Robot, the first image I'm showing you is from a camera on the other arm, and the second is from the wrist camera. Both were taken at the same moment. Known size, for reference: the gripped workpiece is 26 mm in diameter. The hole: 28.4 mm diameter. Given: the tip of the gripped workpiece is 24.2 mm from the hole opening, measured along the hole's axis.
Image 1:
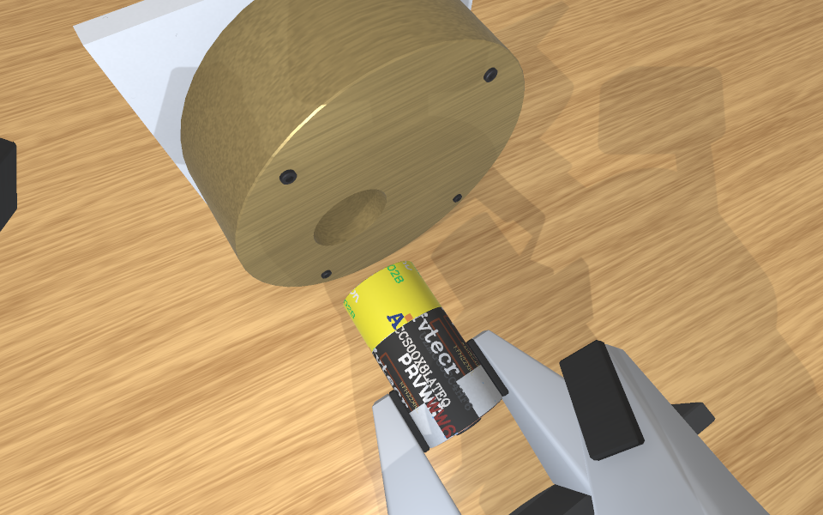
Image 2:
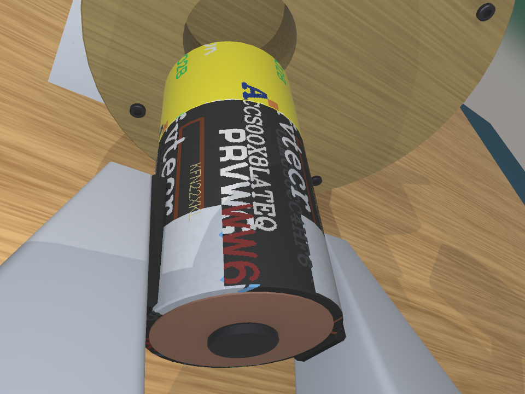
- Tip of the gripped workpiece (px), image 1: (378, 284)
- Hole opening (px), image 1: (351, 218)
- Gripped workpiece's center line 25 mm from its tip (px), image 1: (420, 350)
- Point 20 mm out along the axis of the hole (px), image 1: (383, 264)
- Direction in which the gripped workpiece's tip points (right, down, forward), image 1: [-0.54, -0.80, 0.27]
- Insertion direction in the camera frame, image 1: [-0.56, -0.78, 0.29]
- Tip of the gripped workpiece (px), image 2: (228, 98)
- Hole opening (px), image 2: (240, 43)
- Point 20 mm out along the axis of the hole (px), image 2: (249, 90)
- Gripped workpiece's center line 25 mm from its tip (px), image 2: (233, 189)
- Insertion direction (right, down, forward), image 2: [-0.12, -0.75, 0.65]
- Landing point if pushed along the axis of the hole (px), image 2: (221, 40)
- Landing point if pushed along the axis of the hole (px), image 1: (340, 227)
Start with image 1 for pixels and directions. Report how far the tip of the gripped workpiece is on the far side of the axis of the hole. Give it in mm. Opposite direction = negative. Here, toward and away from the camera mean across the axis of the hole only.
+0.9
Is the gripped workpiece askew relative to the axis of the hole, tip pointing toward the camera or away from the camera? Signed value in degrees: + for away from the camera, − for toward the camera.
-2
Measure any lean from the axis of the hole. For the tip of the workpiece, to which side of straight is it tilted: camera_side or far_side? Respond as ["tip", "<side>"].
["tip", "camera_side"]
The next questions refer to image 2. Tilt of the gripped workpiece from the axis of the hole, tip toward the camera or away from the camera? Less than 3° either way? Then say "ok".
ok
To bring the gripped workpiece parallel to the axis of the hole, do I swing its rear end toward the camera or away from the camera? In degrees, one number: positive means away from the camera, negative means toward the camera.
-1
